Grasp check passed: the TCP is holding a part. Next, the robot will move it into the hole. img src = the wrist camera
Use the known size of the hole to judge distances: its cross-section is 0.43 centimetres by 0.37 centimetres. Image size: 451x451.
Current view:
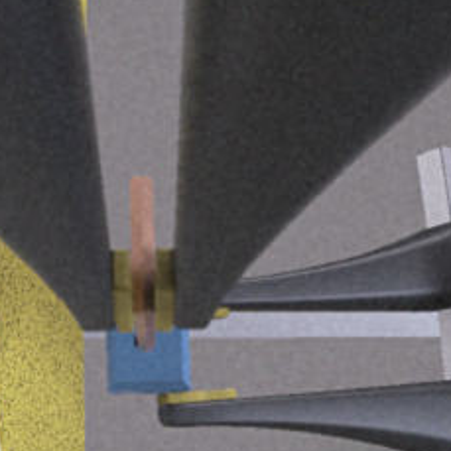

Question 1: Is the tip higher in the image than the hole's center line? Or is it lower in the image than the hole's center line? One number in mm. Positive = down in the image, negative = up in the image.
2.2
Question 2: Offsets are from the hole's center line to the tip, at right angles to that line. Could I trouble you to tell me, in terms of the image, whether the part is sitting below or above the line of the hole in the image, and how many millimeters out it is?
Below, 2.2 mm
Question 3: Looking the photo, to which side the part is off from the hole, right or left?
Right
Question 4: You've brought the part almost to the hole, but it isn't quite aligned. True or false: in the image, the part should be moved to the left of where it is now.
True
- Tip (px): (146, 343)
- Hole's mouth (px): (143, 340)
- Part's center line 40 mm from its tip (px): (144, 308)
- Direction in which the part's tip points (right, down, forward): [-0.01, 0.15, 0.99]
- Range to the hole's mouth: 16.3 cm
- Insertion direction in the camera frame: [-0.01, 0.15, 0.99]
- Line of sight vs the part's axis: 7°
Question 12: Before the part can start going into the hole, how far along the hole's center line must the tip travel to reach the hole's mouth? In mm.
Unclear from nearly end-on: about 1 to 18 mm. A side view would settle it.
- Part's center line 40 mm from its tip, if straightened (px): (144, 308)
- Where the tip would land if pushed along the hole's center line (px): (147, 350)
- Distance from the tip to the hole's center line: 2.4 mm
